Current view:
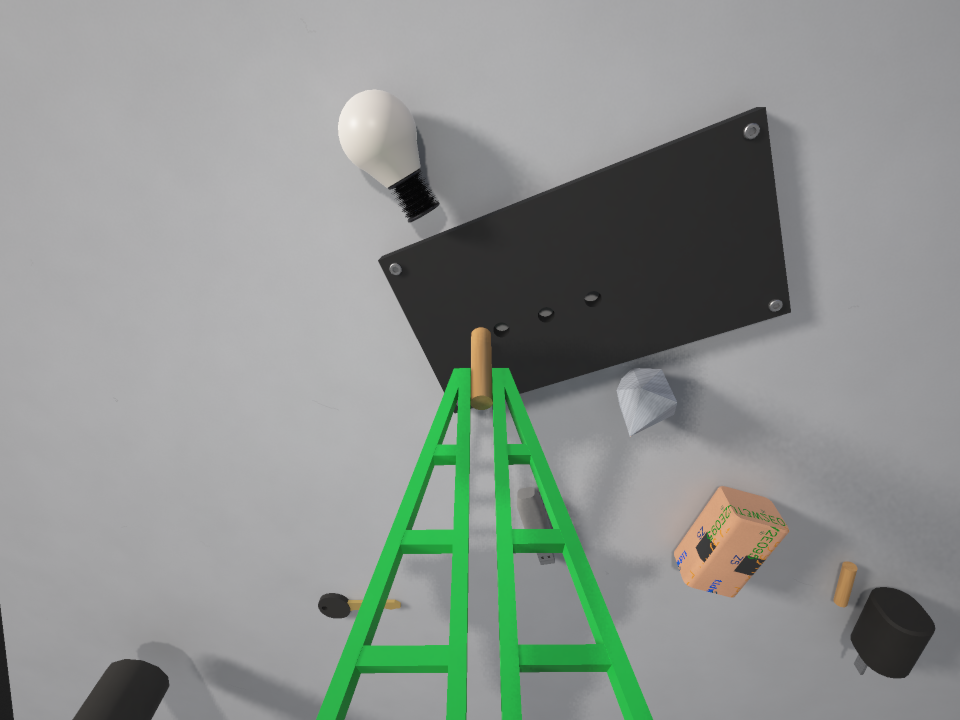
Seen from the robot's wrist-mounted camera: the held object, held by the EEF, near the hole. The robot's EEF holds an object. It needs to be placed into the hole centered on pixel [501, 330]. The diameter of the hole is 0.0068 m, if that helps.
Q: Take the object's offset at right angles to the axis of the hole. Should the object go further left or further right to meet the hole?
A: right
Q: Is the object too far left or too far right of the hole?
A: left
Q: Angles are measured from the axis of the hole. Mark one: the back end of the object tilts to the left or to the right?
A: right
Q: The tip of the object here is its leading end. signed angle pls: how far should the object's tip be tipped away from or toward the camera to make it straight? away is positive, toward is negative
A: +17°
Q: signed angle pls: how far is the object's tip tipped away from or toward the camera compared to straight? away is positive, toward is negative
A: -17°
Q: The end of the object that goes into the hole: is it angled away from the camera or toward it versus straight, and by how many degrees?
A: Toward the camera, 17°
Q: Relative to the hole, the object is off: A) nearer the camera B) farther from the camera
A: A
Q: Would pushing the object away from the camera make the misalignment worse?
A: No
